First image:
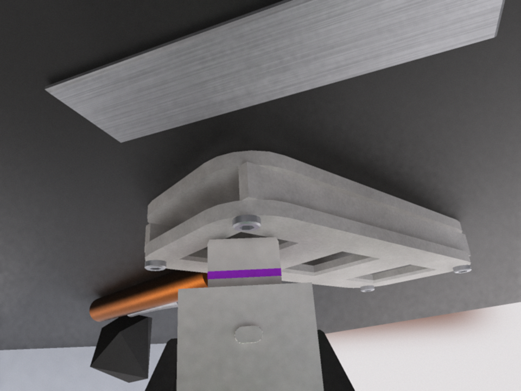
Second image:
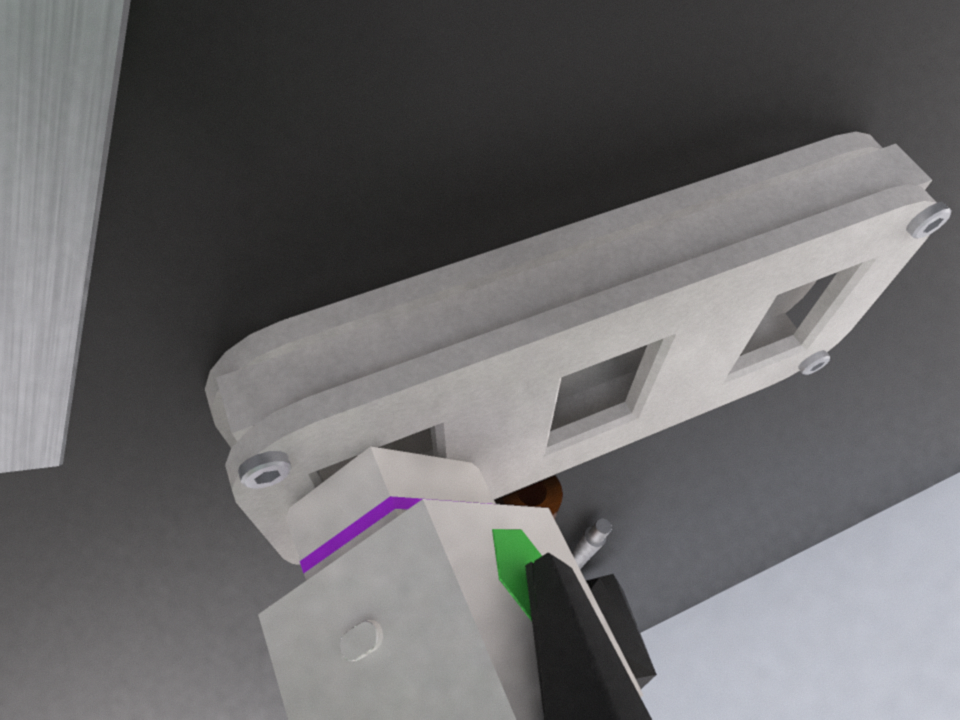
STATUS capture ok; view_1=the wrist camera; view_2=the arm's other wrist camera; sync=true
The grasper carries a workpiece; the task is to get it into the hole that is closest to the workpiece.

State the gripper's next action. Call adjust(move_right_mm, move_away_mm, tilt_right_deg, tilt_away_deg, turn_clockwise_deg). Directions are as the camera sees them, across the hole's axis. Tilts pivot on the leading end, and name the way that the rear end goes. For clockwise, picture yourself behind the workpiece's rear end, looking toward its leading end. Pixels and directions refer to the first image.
adjust(-1.1, 1.7, 0, -1, 35)
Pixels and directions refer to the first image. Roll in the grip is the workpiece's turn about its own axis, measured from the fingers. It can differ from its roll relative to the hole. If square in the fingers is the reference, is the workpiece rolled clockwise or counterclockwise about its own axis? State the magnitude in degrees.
clockwise, 4°
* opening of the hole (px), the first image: (236,251)
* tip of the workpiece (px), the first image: (241,251)
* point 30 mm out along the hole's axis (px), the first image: (241,373)
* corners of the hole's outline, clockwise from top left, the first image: (184,258), (241,233), (293,243), (233,265)
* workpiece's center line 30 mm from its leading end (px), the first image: (246,375)
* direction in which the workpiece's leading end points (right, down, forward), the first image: [-0.06, -0.93, 0.37]
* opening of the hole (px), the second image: (388,485)
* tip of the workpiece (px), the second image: (386,483)
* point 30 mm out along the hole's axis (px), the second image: (465,687)
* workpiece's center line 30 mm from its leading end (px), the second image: (469,688)
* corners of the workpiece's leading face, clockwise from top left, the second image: (288,508), (370,446), (471,462), (399,513)
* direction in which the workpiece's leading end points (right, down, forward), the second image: [-0.41, -0.80, 0.45]
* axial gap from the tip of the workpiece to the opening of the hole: 0.4 mm
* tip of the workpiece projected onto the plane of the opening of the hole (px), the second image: (385,481)
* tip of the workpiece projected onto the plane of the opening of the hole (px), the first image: (240,249)
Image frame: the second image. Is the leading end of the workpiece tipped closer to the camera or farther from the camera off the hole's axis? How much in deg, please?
closer, 1°
